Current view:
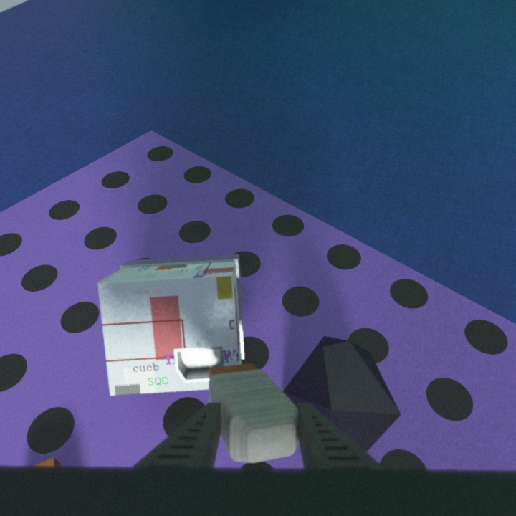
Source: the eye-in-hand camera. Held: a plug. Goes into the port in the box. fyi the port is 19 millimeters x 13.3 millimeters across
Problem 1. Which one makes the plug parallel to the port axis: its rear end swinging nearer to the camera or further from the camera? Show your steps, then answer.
Tip at [230, 380]
30 mm back along its center line: [252, 413]
If it were straight, that would be at [227, 417]
The difference has a component of 6.5 px nearer to the camera
At about 2.71 px/mm, that's 6.5 / 2.71 = 2.4 mm
Its rear end leans asin(2.4 / 30) = 5° that way, so its tip points further from the camera
Answer: further
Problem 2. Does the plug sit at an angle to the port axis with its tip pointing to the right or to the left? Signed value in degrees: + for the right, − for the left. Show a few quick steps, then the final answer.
Tip at [230, 380]
30 mm back along its center line: [252, 413]
If it were straight, that would be at [227, 417]
The difference has a component of 24.1 px to the right
At about 2.87 px/mm, that's 24.1 / 2.87 = 8.4 mm
Its rear end leans asin(8.4 / 30) = 16° that way, so its tip points to the left
Answer: -16
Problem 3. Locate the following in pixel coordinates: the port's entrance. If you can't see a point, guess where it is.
[199, 364]
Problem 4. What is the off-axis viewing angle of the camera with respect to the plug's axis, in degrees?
27
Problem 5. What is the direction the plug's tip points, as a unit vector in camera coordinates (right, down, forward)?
[-0.31, -0.11, 0.94]
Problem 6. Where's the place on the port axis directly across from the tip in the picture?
[196, 374]
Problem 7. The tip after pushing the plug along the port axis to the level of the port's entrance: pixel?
[231, 370]
